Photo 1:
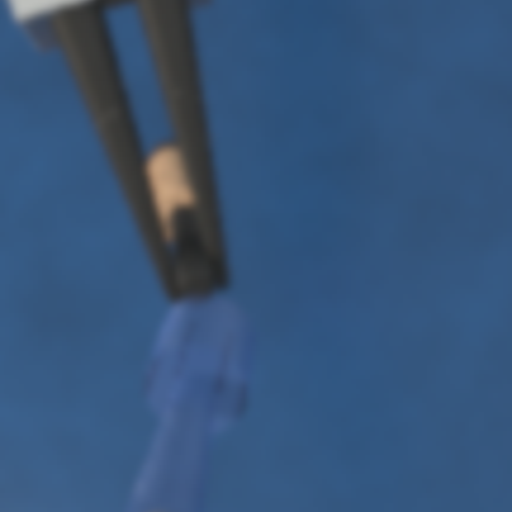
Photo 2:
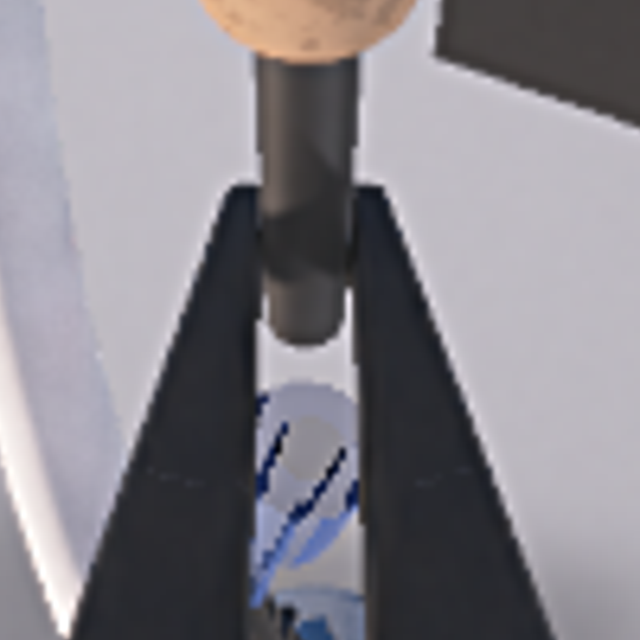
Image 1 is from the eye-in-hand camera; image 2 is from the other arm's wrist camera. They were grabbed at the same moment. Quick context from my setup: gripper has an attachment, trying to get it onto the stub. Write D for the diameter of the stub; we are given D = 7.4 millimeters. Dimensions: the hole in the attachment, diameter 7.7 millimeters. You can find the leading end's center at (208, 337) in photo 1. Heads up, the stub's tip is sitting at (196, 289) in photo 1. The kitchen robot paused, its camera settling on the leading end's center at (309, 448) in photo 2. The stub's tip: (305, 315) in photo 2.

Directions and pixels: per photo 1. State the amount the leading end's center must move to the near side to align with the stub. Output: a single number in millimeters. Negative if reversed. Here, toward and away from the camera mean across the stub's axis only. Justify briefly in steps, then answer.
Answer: Photo 1: leading end at (208, 337), stub at (196, 289)
Photo 2: leading end at (309, 448), stub at (305, 315)
Let g be the gap along the axis, d the offset away from photo 1's camera, and s the offset to the right in photo 1
s ≈ 0.5 mm
In photo 1 it looks 8.8 mm out along the axis: 0.37 g + 0.93 d = 8.8
In photo 2 it looks 14.8 mm out along the axis: 0.43 g - 0.9 d - 0.08 s = 14.8
Solving: g = 29.6 mm, d = -2.3 mm
Answer: -2.3
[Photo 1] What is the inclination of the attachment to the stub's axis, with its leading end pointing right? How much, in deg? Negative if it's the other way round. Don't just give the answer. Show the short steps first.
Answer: Leading end at (208, 337)
30 mm back along its center line: (187, 424)
If it were straight, that would be at (224, 418)
The difference has a component of 37.0 px left
At about 6.63 px/mm, that's 37.0 / 6.63 = 5.6 mm
Its back end leans asin(5.6 / 30) = 11° that way, so its leading end points right
Answer: 11
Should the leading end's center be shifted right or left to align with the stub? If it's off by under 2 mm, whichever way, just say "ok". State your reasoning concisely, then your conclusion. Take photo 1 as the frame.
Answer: Leading end at (208, 337), stub at (196, 289)
Gap along the axis ≈ 29.8 mm
Pushed straight on, it lands at (197, 278)
Its miss has a component of 2.4 px right
Scale that way ≈ 4.96 px/mm
Offset = 2.4 / 4.96 = 0.5 mm
Answer: ok
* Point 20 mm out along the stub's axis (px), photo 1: (204, 328)
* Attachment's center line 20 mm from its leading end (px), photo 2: (278, 504)
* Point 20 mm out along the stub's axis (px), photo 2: (304, 396)
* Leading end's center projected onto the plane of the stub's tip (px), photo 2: (312, 337)
